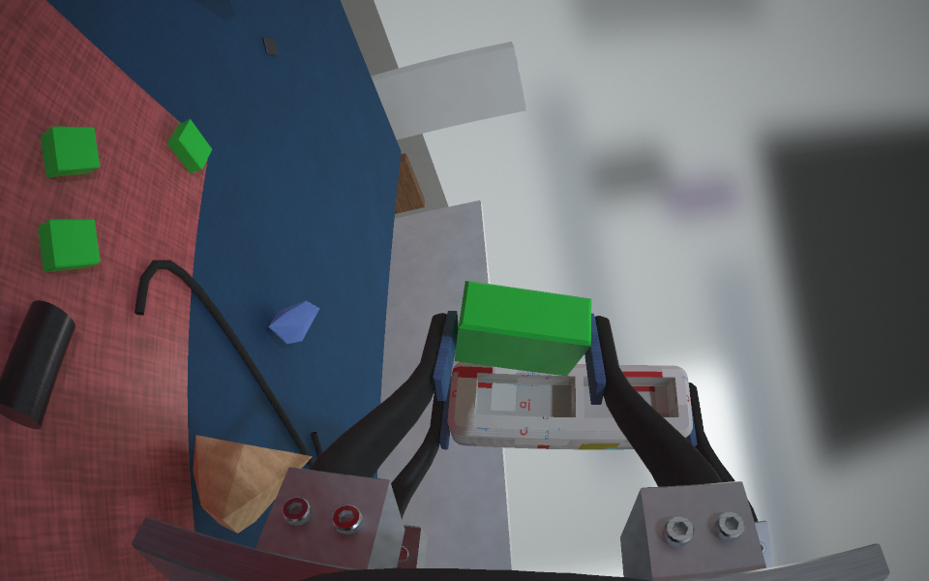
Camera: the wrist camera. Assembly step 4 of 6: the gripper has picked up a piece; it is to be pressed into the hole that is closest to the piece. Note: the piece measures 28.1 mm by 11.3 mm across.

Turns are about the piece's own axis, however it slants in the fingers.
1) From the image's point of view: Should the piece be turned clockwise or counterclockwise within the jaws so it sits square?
Counterclockwise

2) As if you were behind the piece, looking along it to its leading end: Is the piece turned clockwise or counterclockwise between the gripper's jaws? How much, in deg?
Clockwise, 3°

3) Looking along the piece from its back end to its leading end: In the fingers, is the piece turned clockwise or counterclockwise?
Clockwise

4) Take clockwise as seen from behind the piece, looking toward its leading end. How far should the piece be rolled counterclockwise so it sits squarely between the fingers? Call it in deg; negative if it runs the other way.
3
